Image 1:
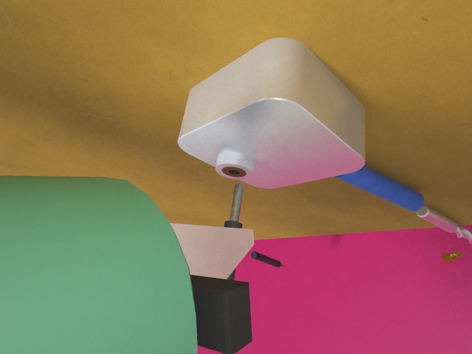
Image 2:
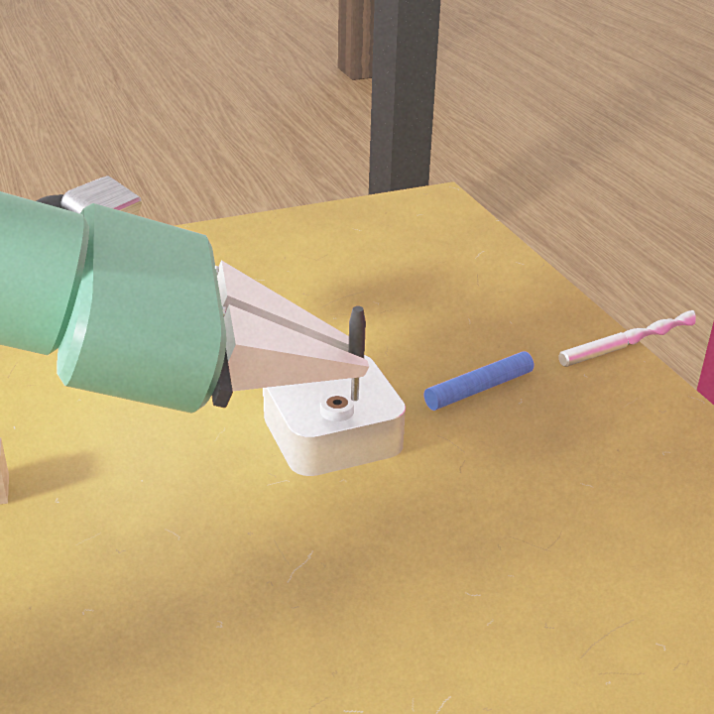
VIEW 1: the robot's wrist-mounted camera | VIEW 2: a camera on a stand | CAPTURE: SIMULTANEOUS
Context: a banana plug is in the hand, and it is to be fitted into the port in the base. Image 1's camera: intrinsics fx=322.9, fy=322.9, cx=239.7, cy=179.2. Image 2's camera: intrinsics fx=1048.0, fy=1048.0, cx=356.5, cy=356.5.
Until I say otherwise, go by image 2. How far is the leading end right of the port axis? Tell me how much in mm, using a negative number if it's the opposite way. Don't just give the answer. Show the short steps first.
Leading end at (354,399), port at (337,402)
Gap along the axis ≈ 2.3 mm
Pushed straight in, it lands at (354,403)
Its miss has a component of 17.3 px right
Scale that way ≈ 2.06 px/mm
Offset = 17.3 / 2.06 = 8.4 mm
Final answer: 8.4

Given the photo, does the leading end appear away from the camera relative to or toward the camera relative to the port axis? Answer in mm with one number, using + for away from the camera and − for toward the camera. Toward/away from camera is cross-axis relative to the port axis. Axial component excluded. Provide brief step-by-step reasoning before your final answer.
Image 2: leading end at (354,399), port at (337,402)
Image 1: leading end at (239,184), port at (234,172)
Let g be the gap along the axis, d the offset away from image 2's camera, and s the offset to the right in image 2
s ≈ 8.4 mm
In image 2 it looks 1.4 mm out along the axis: 0.81 g + 0.59 d - 0.01 s = 1.4
In image 1 it looks 3.4 mm across the axis (right is positive): 0.88 d + 0.47 s = 3.4
Solving: g = 2.3 mm, d = -0.6 mm
Final answer: -0.6
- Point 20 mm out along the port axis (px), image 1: (226,216)
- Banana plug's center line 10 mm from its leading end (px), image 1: (236,205)
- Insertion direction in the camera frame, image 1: [0.14, -0.92, 0.37]
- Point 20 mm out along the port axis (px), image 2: (337,368)
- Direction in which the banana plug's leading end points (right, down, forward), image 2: [-0.03, 0.83, 0.56]
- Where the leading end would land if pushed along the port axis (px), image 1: (240,179)

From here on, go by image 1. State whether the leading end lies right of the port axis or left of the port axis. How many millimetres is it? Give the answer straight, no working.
Right, 3.3 mm

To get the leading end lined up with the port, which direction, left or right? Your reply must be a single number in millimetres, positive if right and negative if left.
-3.3
